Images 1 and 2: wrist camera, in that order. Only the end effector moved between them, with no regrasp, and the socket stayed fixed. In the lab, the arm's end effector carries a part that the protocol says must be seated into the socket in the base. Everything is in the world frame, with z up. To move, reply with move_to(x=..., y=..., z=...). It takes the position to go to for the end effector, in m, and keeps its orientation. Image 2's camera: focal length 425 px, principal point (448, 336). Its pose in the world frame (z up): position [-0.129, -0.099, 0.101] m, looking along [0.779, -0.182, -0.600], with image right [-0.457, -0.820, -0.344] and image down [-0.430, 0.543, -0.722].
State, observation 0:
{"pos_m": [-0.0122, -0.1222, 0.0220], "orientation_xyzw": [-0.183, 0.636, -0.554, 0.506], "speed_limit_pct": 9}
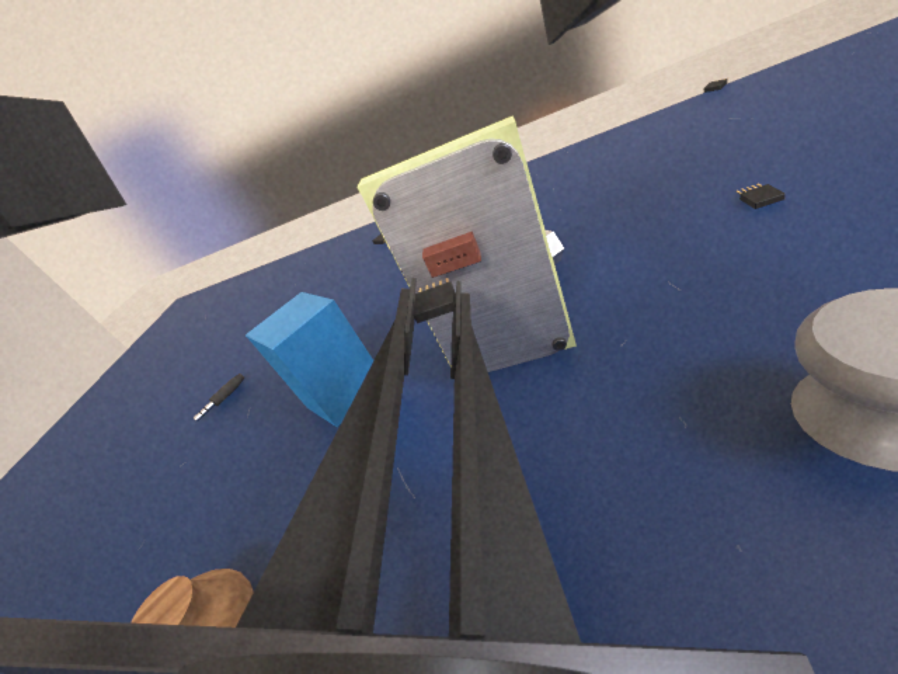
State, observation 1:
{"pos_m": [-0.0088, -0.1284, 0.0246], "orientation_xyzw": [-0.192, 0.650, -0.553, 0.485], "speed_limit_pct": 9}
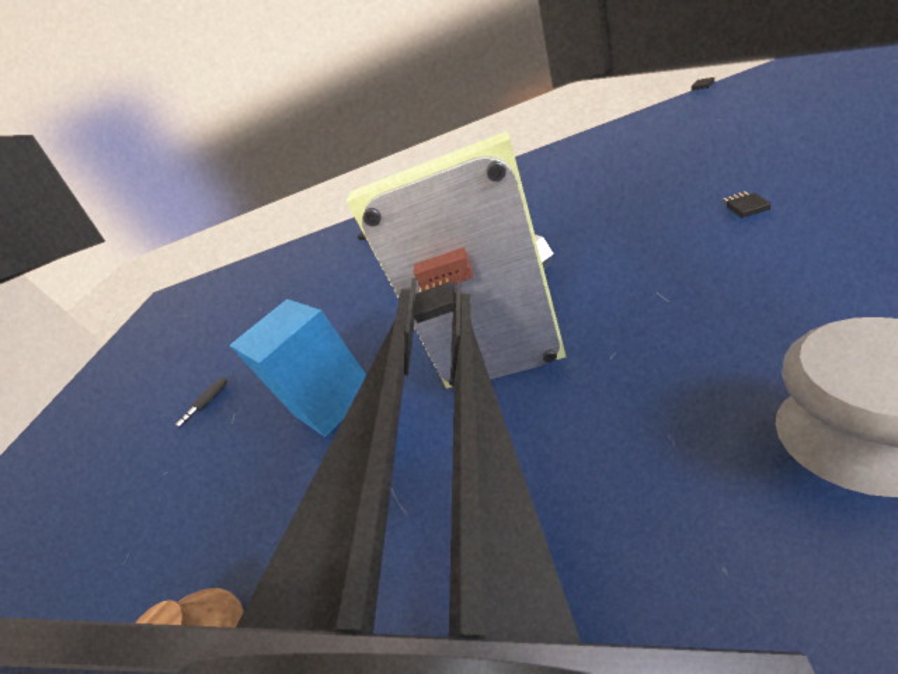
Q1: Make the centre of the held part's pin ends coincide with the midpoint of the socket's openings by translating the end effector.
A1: move_to(x=-0.0095, y=-0.1327, z=0.0256)
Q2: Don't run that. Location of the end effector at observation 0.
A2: [-0.0122, -0.1222, 0.0220]
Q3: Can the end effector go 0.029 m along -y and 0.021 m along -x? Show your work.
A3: Now at [-0.0088, -0.1284, 0.0246]
Move by [-0.0210, -0.0290, 0.0000]
x: -0.0088 - 0.0210 = -0.0298
y: -0.1284 - 0.0290 = -0.1574
z: 0.0246 + 0.0000 = 0.0246
So: move_to(x=-0.0298, y=-0.1574, z=0.0246)
